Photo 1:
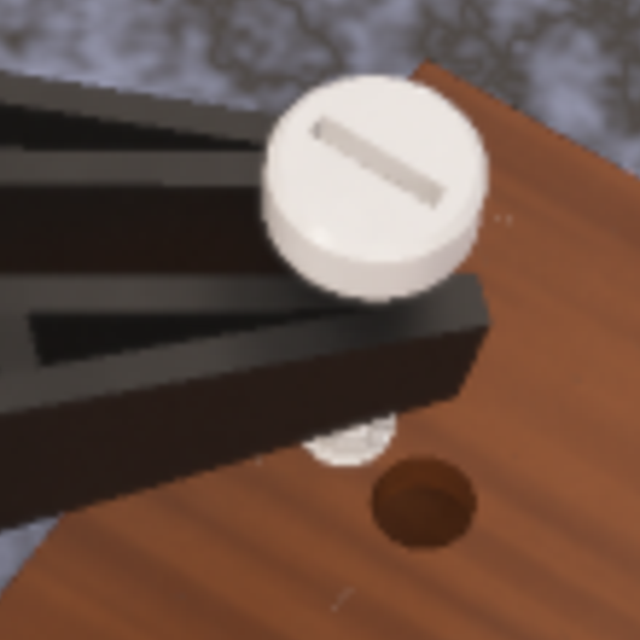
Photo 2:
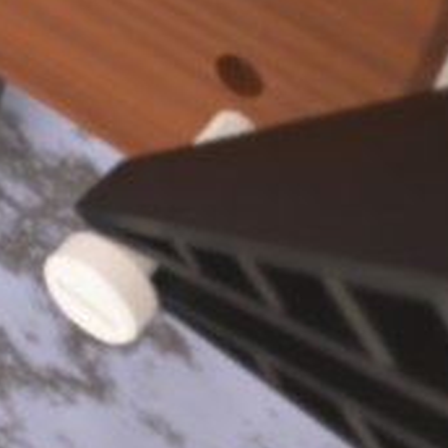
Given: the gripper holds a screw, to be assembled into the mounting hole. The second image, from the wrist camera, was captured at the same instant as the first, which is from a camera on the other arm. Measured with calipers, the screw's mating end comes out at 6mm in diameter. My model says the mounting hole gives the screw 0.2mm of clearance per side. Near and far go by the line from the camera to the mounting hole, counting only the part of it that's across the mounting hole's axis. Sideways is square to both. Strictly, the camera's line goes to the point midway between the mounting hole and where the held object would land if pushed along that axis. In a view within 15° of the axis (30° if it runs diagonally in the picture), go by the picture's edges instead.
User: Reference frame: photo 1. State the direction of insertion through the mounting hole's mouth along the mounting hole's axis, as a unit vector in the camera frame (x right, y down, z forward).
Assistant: [-0.01, 0.40, 0.92]
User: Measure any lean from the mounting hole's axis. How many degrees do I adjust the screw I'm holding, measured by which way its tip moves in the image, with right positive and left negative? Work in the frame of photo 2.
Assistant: -2°
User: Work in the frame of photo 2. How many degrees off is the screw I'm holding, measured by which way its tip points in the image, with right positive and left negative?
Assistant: 2°
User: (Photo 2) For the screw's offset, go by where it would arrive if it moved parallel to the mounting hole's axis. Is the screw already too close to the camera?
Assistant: Yes
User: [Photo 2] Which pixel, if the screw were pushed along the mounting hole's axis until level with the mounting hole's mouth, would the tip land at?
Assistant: [276, 86]
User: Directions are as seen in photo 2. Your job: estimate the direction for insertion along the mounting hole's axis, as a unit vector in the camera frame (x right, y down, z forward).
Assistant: [0.57, -0.59, 0.57]
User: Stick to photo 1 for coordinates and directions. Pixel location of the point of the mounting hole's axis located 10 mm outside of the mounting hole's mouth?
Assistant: [426, 422]
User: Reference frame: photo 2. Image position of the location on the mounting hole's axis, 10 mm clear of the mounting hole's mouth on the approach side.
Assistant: [192, 131]
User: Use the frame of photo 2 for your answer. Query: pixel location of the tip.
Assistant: [239, 131]
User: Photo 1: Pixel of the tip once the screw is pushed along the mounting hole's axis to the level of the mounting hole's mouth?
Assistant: [344, 488]
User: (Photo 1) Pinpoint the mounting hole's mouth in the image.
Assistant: [423, 503]
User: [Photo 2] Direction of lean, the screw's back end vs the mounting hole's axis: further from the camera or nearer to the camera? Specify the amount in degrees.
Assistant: 3 degrees further
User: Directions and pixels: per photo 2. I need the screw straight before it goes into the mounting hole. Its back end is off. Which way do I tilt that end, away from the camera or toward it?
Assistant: Toward the camera.
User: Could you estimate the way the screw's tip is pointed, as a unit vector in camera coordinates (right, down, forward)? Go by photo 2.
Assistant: [0.61, -0.60, 0.52]
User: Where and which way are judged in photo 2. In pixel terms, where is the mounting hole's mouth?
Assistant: [239, 76]
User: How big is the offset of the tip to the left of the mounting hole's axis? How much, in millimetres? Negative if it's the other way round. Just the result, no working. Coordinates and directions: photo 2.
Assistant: -4
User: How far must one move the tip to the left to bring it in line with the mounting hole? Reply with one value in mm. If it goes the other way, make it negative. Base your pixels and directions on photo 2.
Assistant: 4
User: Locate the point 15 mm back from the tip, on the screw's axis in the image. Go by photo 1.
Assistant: [361, 286]
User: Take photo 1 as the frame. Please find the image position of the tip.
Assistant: [344, 424]
